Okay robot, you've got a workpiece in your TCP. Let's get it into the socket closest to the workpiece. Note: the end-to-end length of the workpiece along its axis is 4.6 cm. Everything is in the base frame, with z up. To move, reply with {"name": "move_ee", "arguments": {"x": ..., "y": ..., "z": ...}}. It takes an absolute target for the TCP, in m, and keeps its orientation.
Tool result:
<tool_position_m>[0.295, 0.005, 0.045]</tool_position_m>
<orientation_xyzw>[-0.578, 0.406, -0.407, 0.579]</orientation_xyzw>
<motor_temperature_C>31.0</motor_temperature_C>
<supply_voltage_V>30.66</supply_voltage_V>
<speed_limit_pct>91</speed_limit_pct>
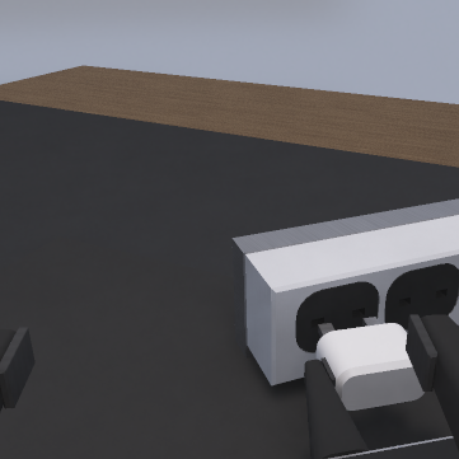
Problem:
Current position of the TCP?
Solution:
[0.295, 0.005, 0.045]

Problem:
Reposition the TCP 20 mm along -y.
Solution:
{"name": "move_ee", "arguments": {"x": 0.295, "y": -0.015, "z": 0.045}}
